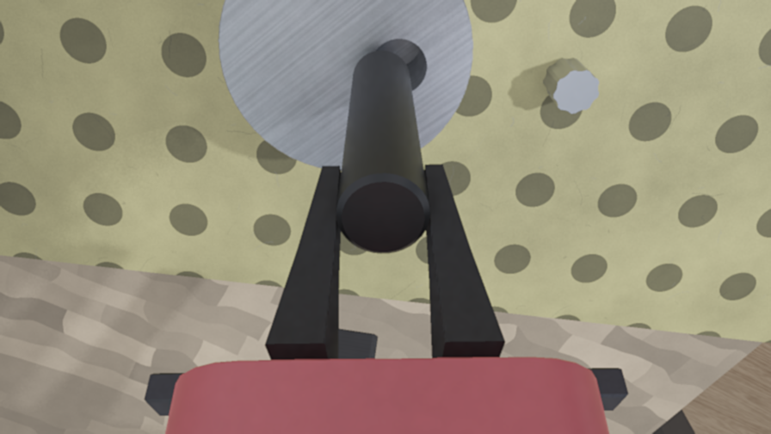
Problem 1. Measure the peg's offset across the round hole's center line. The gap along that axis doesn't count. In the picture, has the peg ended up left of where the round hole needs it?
Yes
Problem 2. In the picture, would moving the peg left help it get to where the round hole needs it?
No
